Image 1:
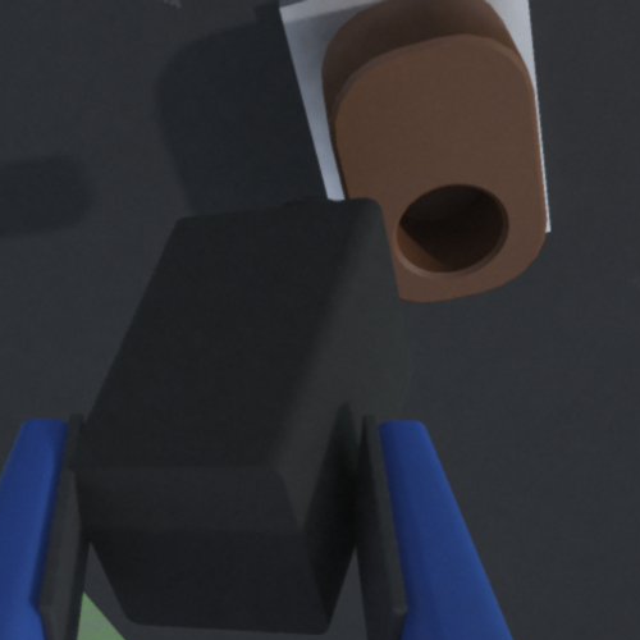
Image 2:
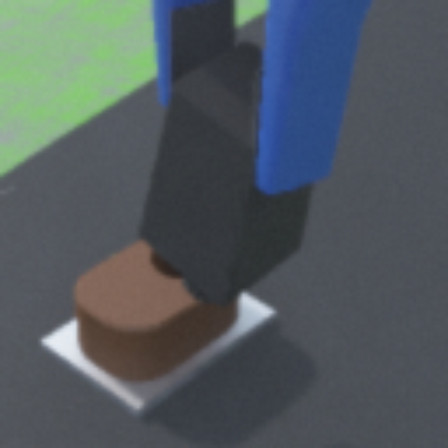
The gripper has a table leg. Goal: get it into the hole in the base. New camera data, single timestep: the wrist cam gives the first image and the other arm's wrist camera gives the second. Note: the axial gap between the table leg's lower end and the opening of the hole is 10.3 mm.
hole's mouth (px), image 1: [450, 233]
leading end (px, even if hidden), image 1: [318, 238]
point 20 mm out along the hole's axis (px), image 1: [472, 307]
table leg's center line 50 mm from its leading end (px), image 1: [234, 454]
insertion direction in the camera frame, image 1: [0.02, -0.64, 0.77]
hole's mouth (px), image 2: [184, 258]
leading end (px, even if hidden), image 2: [210, 280]
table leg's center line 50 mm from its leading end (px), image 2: [240, 144]
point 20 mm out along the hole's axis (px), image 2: [185, 198]
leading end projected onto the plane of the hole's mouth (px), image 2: [209, 311]
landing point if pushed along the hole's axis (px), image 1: [313, 203]

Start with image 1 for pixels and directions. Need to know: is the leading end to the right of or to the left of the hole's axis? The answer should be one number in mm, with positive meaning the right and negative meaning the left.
-20.6

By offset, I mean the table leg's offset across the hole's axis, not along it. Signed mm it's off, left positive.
20.6 mm

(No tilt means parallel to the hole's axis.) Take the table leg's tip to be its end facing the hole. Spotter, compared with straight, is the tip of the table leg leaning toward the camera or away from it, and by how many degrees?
Away from the camera, 7°

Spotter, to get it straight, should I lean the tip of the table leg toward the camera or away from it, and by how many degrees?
Toward the camera, 7°

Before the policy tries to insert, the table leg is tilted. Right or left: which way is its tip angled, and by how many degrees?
Right, 14 degrees

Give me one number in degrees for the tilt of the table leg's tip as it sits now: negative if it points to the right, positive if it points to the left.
-14°

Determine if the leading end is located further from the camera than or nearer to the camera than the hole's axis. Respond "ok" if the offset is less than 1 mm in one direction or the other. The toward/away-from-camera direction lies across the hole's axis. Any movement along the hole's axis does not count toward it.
nearer

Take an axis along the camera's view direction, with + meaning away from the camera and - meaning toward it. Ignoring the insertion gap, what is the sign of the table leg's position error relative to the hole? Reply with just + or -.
-

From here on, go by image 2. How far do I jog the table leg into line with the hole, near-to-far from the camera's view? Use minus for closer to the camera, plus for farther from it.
+22.7 mm

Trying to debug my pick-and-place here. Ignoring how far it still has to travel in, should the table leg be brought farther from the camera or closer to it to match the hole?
Farther

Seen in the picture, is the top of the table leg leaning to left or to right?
right

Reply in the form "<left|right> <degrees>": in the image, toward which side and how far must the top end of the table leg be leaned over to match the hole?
left 6
